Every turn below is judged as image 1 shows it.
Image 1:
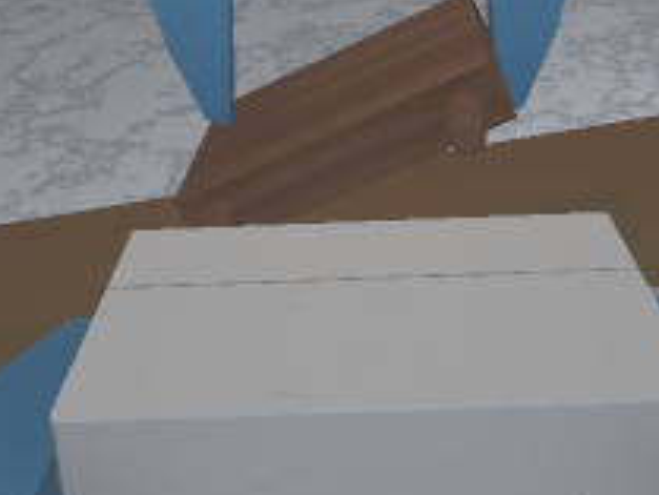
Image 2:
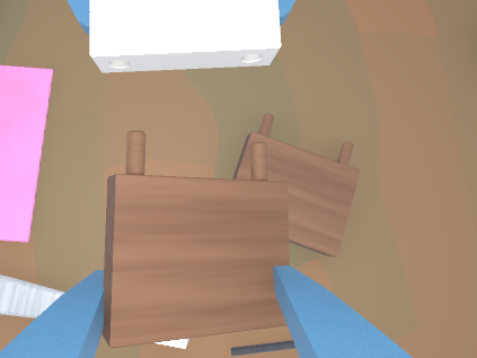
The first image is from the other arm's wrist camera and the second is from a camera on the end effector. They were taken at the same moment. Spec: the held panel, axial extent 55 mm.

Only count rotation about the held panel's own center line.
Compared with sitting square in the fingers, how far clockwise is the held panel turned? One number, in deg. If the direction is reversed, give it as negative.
-24

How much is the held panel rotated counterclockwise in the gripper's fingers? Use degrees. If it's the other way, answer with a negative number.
24
